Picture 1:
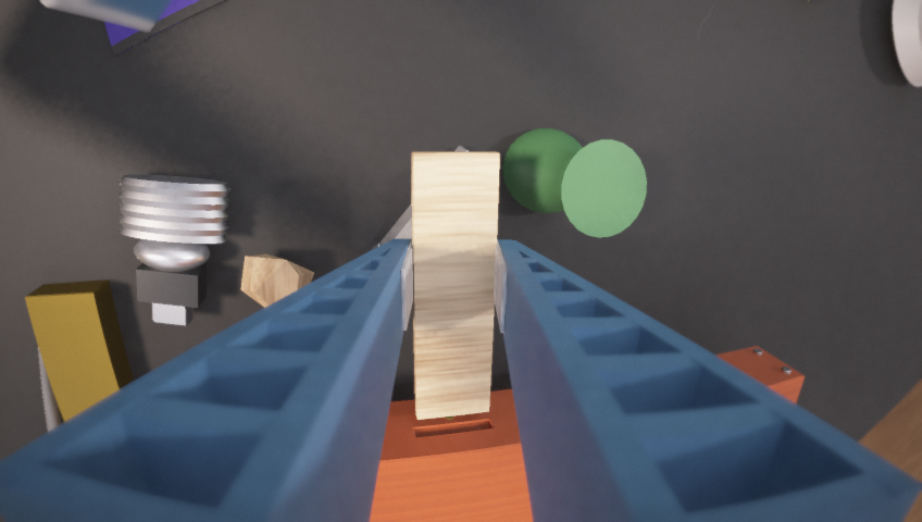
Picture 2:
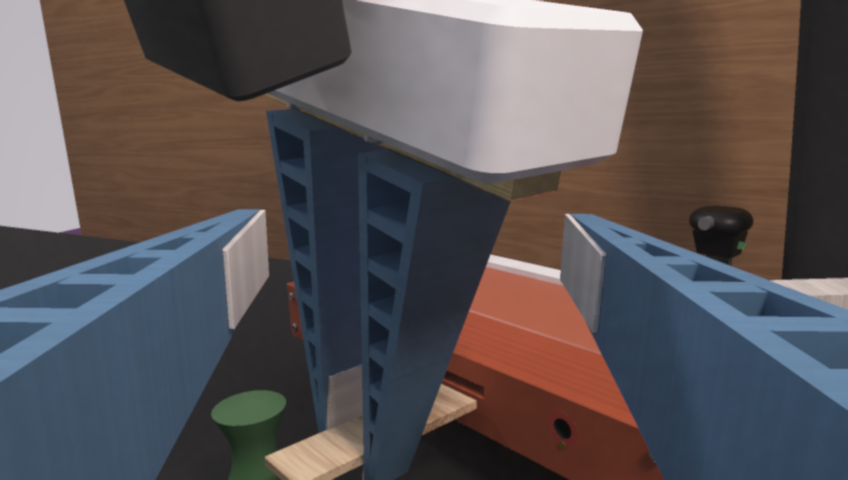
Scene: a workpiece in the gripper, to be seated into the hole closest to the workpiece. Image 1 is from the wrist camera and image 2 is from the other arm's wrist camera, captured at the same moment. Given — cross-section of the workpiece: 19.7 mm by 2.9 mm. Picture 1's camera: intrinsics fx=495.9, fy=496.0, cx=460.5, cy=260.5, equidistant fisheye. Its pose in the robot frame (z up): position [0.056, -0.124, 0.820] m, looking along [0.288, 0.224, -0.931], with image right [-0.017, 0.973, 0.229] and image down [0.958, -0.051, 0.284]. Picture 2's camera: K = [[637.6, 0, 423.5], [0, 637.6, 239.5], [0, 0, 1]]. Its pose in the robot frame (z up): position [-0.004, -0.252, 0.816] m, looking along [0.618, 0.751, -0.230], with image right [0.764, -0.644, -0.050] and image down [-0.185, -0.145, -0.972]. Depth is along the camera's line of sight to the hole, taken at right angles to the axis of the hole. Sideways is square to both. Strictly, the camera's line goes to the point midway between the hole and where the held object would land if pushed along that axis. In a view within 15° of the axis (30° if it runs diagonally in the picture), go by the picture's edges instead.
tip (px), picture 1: (452, 413)
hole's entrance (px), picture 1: (453, 428)
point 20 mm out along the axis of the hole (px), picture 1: (454, 362)
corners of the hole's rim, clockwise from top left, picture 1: (413, 428), (489, 419), (493, 427), (416, 436)
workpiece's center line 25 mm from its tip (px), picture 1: (453, 330)
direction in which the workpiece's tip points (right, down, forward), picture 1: [-0.02, 0.96, 0.29]
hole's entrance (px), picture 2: (462, 383)
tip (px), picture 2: (456, 394)
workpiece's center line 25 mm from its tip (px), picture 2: (401, 420)
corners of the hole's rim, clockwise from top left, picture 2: (442, 369), (483, 387), (483, 398), (442, 379)
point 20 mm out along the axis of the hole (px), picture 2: (418, 402)
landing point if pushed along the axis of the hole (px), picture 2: (461, 392)
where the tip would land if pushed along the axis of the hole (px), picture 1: (452, 419)
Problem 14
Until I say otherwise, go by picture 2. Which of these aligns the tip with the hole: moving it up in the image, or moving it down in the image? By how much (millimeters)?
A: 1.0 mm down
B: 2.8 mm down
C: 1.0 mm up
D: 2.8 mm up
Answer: D
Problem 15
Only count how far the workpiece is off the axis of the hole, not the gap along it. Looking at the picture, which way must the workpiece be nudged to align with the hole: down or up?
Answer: Up
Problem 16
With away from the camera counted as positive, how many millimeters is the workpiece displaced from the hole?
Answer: 2.6 mm
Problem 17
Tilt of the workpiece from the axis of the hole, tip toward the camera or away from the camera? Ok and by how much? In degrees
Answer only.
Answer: 0°
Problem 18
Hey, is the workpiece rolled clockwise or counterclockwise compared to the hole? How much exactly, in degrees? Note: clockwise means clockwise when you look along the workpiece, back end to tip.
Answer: 0°
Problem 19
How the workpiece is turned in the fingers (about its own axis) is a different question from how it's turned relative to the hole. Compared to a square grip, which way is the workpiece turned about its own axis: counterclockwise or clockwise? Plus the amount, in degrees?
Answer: counterclockwise, 13°
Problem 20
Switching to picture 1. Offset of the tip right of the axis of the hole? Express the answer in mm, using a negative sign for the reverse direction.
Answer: -0.3
